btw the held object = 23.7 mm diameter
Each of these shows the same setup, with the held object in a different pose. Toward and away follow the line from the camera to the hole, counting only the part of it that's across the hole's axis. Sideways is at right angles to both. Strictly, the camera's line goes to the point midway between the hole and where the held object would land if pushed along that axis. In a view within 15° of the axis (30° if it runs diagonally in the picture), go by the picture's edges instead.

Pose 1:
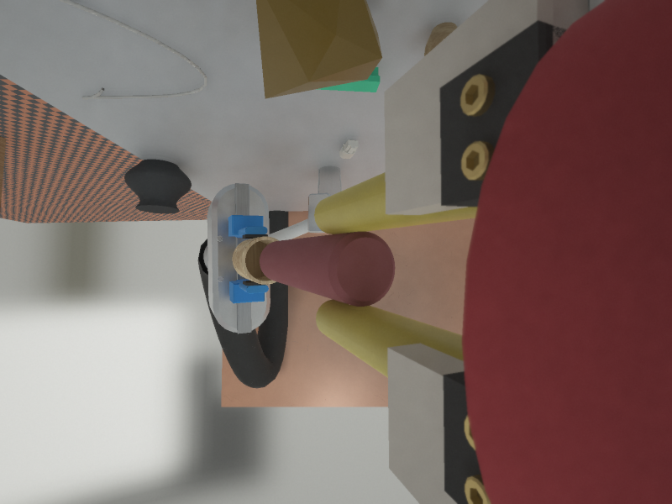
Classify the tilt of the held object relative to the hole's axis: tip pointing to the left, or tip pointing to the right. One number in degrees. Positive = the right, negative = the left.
0
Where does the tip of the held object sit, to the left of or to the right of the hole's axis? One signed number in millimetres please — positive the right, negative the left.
3
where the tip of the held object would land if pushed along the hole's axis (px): (270, 260)

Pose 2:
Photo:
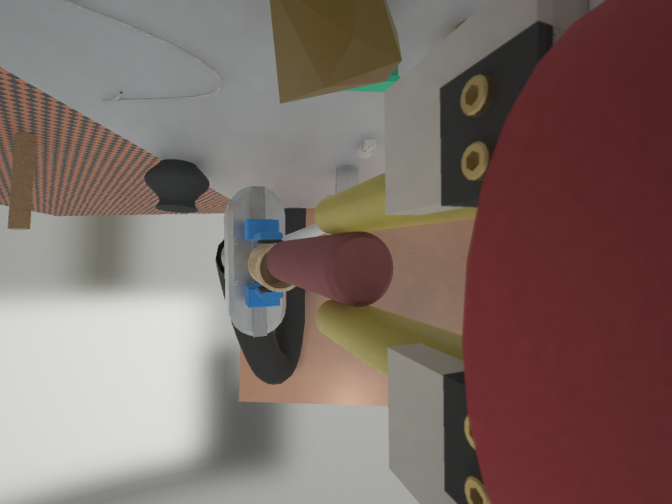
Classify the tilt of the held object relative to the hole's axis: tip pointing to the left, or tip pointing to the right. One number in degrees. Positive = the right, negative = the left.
0
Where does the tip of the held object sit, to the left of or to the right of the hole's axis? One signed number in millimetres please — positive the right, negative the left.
0
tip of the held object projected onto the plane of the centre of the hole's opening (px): (280, 259)

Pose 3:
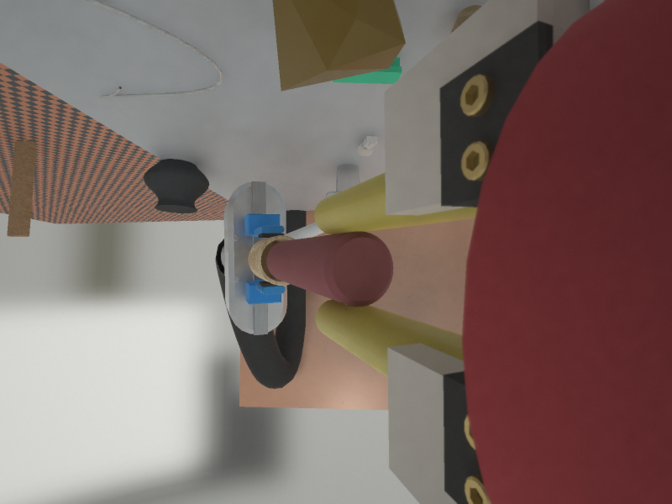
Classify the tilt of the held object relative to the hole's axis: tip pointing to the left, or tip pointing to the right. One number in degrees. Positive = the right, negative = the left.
0
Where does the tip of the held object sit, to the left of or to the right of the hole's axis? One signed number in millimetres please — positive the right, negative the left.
0
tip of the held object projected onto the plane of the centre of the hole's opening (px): (282, 260)

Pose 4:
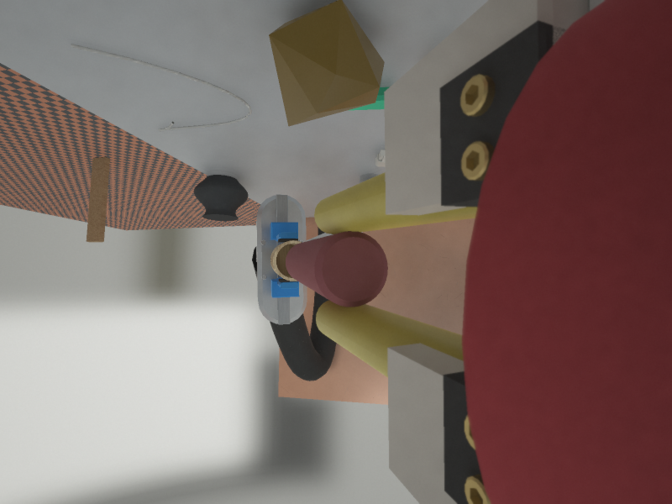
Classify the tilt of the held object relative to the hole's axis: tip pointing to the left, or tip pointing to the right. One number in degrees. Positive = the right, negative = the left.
0
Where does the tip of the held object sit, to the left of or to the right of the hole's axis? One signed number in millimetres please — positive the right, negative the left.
0
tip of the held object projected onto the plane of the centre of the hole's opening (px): (294, 260)

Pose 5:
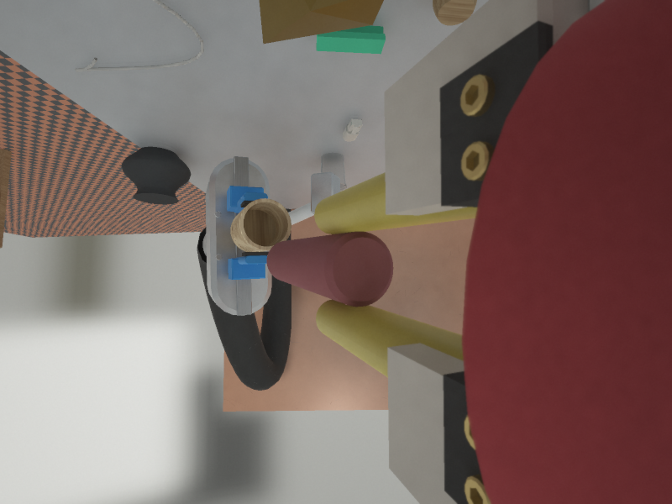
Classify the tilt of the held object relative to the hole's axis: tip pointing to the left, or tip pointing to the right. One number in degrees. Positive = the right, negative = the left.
2
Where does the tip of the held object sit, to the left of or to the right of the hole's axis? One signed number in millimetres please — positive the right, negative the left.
11
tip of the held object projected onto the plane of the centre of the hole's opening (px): (284, 261)

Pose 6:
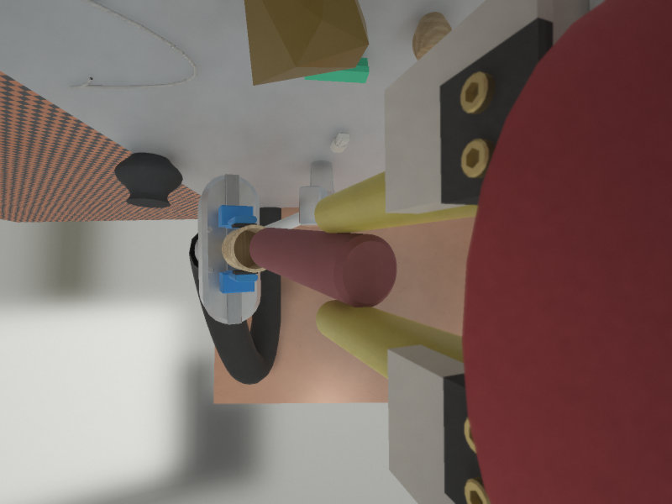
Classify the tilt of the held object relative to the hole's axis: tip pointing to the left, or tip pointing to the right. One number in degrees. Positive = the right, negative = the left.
-3
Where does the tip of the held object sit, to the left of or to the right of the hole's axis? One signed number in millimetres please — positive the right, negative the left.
3
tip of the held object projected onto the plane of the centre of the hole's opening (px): (259, 248)

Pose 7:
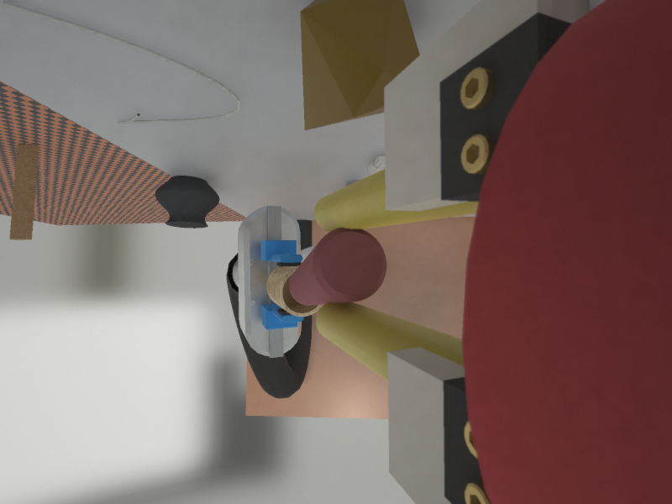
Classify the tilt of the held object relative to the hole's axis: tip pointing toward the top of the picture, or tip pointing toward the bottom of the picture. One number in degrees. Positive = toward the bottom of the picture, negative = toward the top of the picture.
5
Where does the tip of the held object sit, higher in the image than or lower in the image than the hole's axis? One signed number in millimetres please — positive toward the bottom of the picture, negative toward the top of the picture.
-5
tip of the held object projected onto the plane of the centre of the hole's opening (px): (303, 284)
